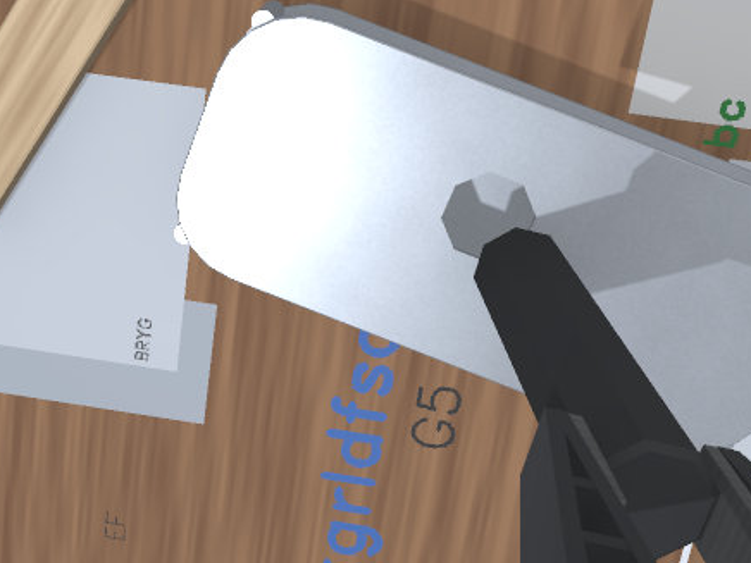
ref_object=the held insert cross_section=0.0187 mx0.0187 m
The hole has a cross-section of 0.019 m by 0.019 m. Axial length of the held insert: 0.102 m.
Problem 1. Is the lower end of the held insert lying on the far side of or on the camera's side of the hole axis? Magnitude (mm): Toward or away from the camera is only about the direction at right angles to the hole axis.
far side, 13 mm

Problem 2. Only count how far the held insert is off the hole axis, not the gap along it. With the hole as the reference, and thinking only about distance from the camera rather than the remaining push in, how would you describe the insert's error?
Further from the camera than the target

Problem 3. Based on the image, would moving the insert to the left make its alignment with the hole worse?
No

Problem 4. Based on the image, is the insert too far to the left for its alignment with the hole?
No

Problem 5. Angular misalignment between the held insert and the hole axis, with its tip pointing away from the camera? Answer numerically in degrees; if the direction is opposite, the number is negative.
-4

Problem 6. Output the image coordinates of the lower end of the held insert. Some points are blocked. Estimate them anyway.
[518, 269]

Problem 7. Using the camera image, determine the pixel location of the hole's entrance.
[488, 217]

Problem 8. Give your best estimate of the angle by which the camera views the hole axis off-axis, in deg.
15°

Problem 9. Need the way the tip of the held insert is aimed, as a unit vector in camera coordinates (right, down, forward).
[0.03, -0.36, 0.93]

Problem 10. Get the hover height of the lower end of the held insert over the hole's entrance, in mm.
1 mm

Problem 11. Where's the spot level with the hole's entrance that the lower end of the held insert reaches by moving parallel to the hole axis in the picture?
[518, 267]
